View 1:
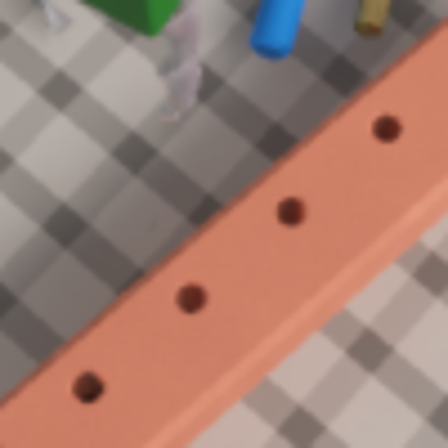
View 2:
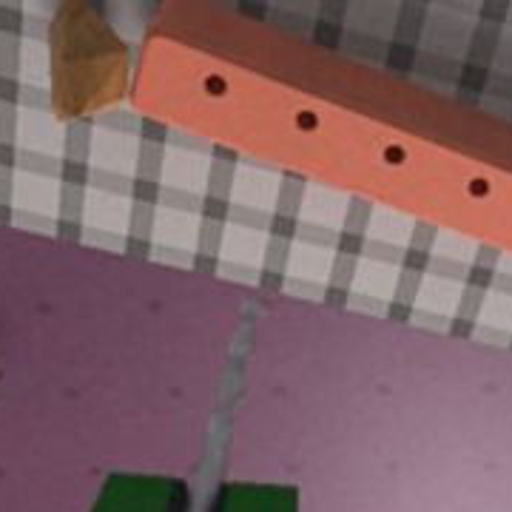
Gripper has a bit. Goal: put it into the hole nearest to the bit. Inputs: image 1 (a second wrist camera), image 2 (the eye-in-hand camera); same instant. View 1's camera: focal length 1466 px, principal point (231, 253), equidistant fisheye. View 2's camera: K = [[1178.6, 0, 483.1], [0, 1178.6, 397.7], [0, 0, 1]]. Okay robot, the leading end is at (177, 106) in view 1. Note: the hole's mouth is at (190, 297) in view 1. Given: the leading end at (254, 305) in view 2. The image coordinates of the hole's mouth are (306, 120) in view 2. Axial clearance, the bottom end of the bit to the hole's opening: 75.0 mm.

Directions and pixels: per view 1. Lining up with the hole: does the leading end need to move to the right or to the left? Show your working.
Leading end at (177, 106), hole at (190, 297)
Gap along the axis ≈ 75.0 mm
Pushed straight in, it lands at (181, 291)
Its miss has a component of 9.3 px to the left
Scale that way ≈ 6.56 px/mm
Offset = 9.3 / 6.56 = 1.4 mm
Answer: Right
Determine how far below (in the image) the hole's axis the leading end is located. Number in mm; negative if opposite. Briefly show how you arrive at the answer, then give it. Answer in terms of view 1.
Leading end at (177, 106), hole at (190, 297)
Gap along the axis ≈ 75.0 mm
Pushed straight in, it lands at (181, 291)
Its miss has a component of 5.7 px toward the top of the picture
Scale that way ≈ 6.35 px/mm
Offset = 5.7 / 6.35 = 0.9 mm
Answer: -0.9
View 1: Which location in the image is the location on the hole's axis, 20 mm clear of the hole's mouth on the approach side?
(190, 261)
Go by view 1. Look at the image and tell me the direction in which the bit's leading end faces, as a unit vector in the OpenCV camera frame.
[-0.03, 0.28, 0.96]
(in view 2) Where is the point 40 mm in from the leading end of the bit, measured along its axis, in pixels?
(213, 461)
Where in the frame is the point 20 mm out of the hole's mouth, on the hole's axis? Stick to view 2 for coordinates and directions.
(295, 163)
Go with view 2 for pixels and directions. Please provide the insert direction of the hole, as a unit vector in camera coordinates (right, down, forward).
[0.00, -0.63, 0.78]
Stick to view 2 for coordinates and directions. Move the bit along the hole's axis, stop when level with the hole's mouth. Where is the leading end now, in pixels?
(307, 113)
